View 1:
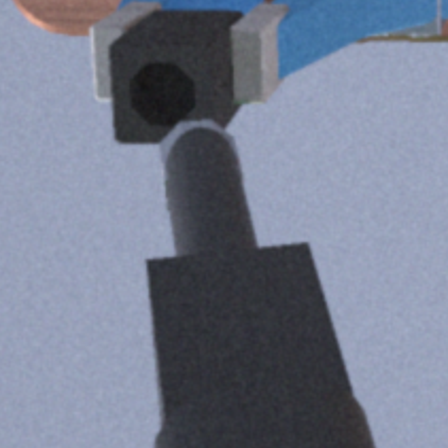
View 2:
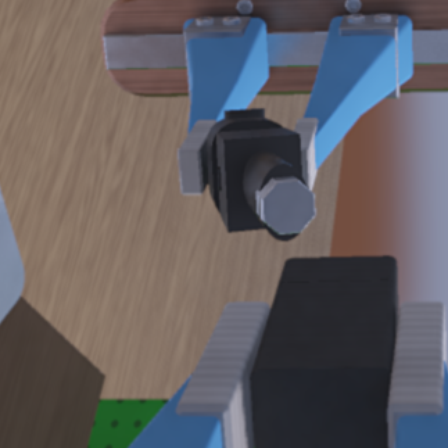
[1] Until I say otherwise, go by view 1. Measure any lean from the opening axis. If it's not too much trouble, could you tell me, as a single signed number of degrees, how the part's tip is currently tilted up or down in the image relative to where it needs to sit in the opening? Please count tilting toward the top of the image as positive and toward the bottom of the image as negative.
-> +14°
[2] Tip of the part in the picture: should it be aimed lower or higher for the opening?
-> lower
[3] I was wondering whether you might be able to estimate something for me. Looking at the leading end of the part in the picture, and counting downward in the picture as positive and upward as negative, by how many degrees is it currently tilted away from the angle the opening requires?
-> -14°
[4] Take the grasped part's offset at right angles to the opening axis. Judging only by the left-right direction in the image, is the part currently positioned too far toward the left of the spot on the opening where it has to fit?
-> No
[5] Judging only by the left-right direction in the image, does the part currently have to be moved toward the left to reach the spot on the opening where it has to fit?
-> Yes
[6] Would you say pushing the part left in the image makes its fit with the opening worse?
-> No
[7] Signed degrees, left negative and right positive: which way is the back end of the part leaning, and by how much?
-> +16°
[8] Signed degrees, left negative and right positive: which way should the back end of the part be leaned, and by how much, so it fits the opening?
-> -16°
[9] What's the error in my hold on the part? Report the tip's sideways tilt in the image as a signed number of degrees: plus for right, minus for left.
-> -16°
